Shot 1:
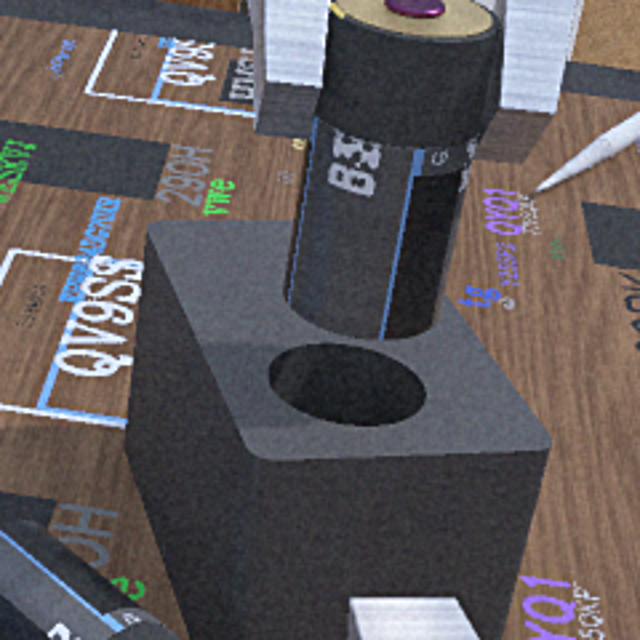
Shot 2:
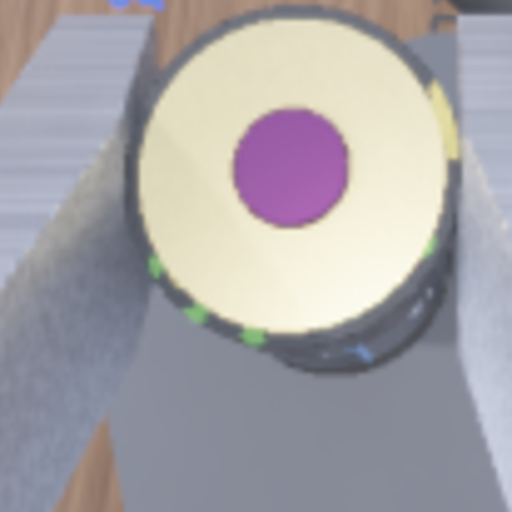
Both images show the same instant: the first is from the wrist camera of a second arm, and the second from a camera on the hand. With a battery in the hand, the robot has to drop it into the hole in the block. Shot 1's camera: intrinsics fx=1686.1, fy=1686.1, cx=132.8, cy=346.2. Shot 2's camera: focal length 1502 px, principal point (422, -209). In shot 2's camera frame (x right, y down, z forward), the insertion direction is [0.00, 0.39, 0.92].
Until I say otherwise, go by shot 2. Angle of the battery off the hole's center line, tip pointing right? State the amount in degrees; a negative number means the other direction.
0
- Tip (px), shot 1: (361, 302)
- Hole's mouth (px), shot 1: (346, 383)
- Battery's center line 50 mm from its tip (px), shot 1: (414, 9)
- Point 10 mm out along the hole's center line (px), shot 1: (355, 331)
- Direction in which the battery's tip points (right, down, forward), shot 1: [-0.09, 0.86, 0.49]
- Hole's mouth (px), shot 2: (337, 252)
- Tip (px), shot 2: (329, 239)
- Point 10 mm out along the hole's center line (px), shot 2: (333, 243)
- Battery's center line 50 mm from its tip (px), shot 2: (292, 168)
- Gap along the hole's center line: 15.4 mm
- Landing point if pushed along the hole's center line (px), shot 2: (337, 253)
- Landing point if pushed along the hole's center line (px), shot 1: (346, 382)
